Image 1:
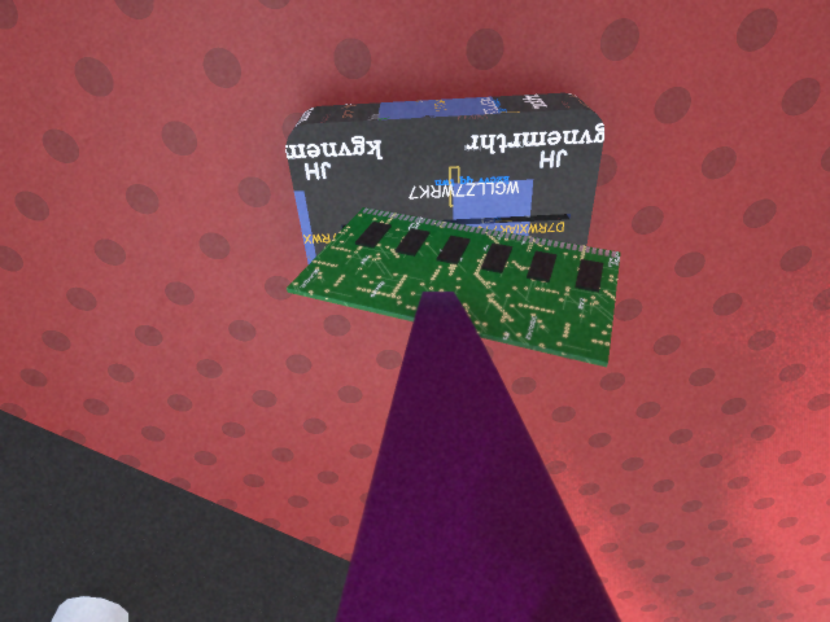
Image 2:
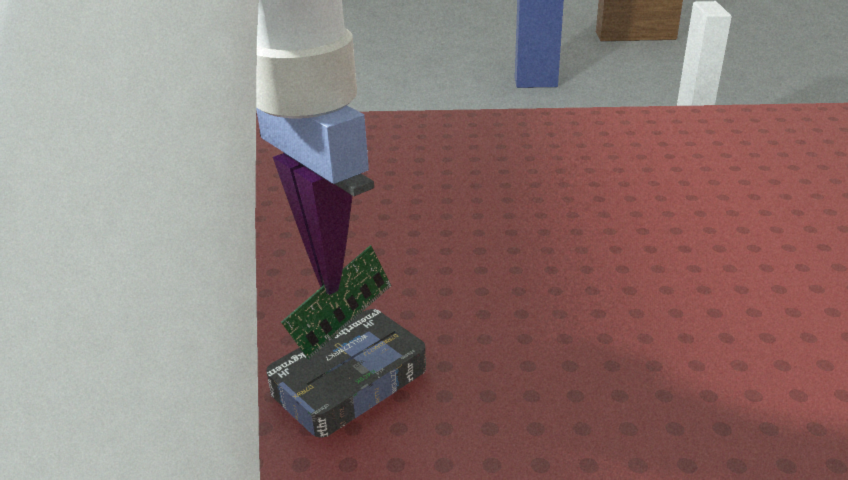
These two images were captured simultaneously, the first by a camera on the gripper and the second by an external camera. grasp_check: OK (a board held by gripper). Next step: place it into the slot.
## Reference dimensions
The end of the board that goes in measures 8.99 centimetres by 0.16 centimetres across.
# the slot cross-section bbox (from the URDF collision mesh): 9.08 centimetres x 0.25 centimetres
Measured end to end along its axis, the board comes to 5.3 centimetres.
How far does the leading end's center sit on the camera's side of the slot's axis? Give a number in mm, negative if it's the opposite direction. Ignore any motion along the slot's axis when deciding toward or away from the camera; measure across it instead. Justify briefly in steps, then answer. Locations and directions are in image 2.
Image 2: leading end at (350, 321), slot at (353, 356)
Image 1: leading end at (482, 229), slot at (455, 222)
Let g be the gap along the axis, d the offset away from image 2's camera, and s the offset to the right in image 2
s ≈ 1.0 mm
In image 2 it looks 28.3 mm out along the axis: 0.75 g + 0.66 d = 28.3
In image 1 it looks 4.2 mm out along the axis: 0.44 g - 0.67 d + 0.6 s = 4.2
Solving: g = 26.9 mm, d = 12.3 mm
Answer: -12.3
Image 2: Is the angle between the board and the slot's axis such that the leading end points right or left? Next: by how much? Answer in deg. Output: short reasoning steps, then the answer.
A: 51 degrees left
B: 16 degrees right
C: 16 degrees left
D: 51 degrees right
Leading end at (350, 321)
30 mm back along its center line: (337, 300)
If it were straight, that would be at (347, 291)
The difference has a component of 10.5 px left
At about 1.29 px/mm, that's 10.5 / 1.29 = 8.1 mm
Its rear end leans asin(8.1 / 30) = 16° that way, so its leading end points right
Answer: B
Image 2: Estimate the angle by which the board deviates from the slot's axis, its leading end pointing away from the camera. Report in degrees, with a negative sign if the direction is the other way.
+14
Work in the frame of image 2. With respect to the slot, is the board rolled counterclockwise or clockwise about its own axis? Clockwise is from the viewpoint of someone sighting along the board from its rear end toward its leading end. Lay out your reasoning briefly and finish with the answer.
Across its leading end, its midline runs from (310, 357) to (389, 287)
Matched to the slot, that would run from (311, 359) to (387, 285)
So it's rolled about 3° clockwise
Answer: clockwise
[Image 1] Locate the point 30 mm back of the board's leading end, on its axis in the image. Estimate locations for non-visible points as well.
(457, 277)
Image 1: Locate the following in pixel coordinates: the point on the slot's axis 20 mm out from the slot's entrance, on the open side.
(459, 246)
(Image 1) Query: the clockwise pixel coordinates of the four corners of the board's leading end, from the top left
(368, 208), (613, 250), (612, 254), (369, 212)
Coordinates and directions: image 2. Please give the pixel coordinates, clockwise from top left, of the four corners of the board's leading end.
(309, 356), (388, 286), (389, 287), (310, 358)
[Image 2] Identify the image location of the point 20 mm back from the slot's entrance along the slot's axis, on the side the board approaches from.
(351, 338)
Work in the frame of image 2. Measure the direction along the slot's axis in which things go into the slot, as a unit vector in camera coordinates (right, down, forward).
[0.03, 0.84, 0.54]
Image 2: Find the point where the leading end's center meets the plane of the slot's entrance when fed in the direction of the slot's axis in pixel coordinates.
(353, 347)
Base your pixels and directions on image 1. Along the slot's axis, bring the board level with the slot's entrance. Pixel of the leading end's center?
(474, 198)
